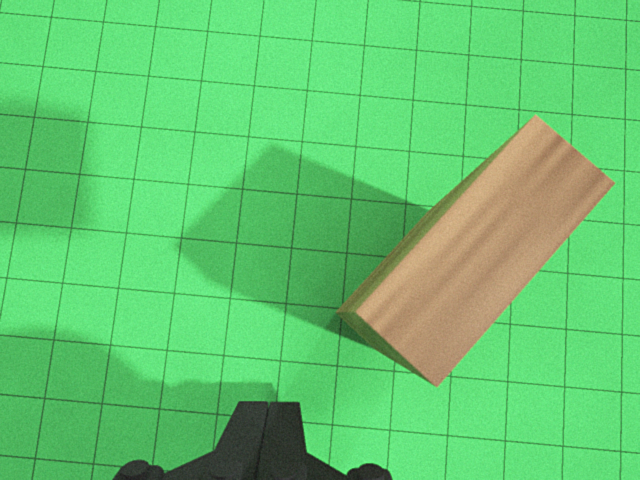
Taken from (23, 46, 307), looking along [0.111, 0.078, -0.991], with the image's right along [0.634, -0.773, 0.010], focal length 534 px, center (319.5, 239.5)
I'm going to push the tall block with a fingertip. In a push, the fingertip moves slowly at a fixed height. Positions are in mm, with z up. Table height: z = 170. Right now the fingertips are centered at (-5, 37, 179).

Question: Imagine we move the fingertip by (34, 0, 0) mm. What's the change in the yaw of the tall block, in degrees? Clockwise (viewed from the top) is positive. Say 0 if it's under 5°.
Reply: 0

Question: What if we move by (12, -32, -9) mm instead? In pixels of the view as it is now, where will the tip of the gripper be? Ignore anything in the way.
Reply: (404, 470)

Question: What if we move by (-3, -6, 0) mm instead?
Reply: (280, 457)

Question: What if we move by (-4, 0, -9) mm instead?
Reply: (261, 437)
